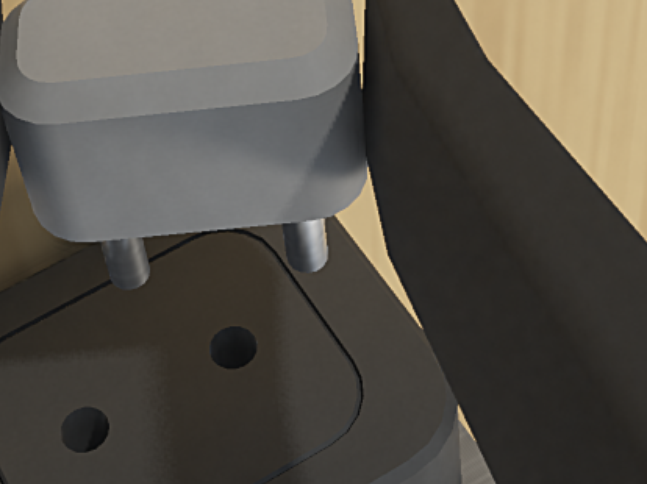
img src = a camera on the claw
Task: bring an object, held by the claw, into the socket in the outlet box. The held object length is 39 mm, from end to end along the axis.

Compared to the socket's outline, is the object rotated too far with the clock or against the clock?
with

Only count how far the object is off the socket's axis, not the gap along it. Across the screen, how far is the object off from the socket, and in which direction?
9.5 mm to the right

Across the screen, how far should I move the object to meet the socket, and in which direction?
9.5 mm to the left

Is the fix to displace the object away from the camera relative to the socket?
No

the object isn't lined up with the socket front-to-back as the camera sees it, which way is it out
back, away from the camera
